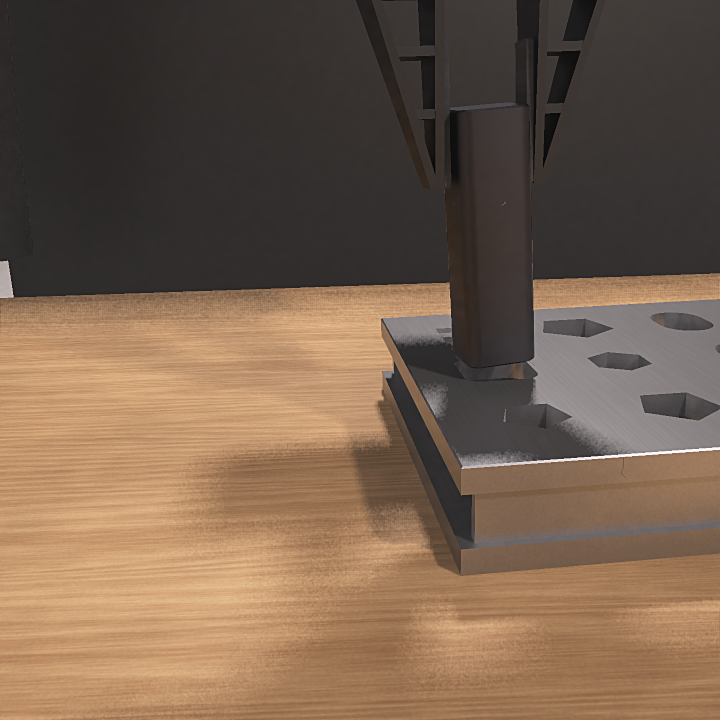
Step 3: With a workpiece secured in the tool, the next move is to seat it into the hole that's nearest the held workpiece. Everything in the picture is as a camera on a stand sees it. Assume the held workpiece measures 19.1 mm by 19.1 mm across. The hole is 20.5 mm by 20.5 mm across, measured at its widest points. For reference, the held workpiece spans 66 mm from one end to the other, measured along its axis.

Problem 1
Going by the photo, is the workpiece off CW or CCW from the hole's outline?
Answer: It's off 5° CCW.
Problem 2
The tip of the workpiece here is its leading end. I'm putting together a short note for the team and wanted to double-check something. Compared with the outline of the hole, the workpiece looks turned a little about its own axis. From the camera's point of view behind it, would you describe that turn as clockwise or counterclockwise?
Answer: Counterclockwise
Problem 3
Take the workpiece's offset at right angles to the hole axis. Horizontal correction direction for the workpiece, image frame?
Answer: right
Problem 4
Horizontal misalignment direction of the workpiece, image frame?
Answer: left
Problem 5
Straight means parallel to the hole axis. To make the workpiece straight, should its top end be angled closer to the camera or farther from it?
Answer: It should be angled farther from the camera.
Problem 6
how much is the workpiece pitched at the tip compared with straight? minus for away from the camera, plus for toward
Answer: -2°
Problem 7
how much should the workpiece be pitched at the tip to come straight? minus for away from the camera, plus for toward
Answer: +2°
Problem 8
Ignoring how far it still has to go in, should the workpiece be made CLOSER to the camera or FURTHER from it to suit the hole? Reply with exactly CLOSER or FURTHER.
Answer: FURTHER
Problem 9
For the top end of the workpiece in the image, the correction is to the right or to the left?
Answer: right
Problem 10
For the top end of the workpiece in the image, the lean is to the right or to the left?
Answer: left
